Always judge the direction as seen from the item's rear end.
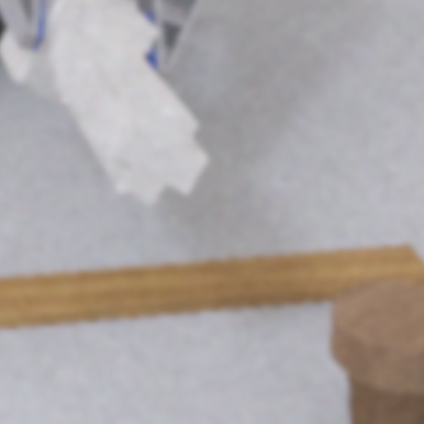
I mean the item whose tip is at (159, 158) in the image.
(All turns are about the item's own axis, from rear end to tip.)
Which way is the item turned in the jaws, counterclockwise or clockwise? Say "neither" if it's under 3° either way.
Counterclockwise
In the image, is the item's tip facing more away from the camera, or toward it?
Toward
